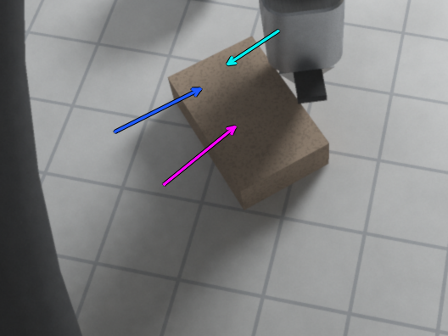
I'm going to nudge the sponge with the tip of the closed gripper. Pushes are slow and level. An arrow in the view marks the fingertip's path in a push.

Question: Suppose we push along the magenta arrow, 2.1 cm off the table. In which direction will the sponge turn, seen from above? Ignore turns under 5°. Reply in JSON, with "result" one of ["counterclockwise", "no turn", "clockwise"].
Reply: {"result": "no turn"}
